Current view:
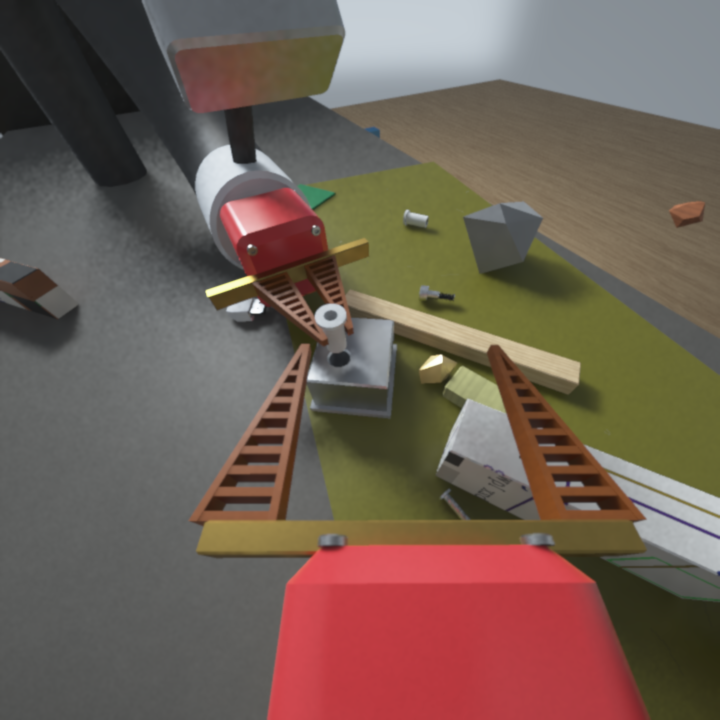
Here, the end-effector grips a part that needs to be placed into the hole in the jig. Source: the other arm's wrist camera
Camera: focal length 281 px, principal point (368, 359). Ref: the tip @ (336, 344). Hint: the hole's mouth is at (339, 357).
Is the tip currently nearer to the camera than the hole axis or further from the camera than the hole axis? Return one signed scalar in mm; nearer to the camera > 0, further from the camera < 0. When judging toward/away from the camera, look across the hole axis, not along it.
-0.4

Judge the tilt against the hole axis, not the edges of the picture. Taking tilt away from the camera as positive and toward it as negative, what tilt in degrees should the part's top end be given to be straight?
+5°
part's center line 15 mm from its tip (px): (332, 325)
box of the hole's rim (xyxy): [328, 349, 349, 366]
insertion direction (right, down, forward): [0.04, 0.60, 0.80]
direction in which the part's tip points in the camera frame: [0.02, 0.53, 0.84]
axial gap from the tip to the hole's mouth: 9.9 mm
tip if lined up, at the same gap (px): (337, 345)
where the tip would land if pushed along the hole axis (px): (339, 357)
